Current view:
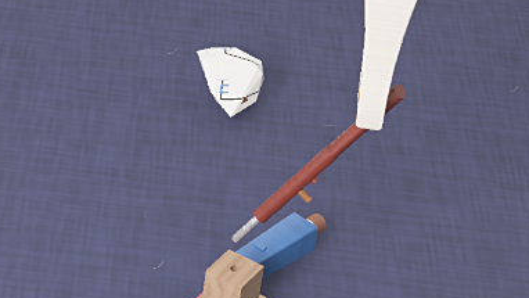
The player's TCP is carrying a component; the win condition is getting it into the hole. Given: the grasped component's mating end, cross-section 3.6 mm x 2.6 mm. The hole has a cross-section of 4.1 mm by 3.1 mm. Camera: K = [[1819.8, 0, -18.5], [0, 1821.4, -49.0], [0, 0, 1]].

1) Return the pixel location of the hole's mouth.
(235, 268)

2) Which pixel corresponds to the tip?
(234, 238)

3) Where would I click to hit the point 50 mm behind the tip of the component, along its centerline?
(327, 156)

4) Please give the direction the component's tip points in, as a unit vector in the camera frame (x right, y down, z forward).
[-0.59, 0.66, 0.47]

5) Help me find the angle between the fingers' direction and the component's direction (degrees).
35°

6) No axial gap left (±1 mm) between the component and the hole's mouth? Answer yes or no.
No

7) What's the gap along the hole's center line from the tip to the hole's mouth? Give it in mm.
12 mm

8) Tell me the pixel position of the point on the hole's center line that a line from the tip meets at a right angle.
(239, 242)

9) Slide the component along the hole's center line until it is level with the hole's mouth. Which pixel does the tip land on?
(230, 265)

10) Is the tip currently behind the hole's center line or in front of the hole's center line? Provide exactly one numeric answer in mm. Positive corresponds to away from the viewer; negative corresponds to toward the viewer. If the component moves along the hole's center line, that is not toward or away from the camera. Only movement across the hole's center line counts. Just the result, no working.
1

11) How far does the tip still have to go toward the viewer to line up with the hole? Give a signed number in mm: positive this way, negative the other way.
1

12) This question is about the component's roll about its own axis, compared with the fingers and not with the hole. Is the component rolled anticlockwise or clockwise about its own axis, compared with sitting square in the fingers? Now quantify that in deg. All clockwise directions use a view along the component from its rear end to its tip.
Can't tell exactly from this view: probably between 55° clockwise and 3° clockwise. A closer look or another angle would help.

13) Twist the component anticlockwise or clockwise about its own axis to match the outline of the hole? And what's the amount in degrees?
Can't tell exactly from this view: probably between 54° clockwise and 2° clockwise. A closer look or another angle would help.
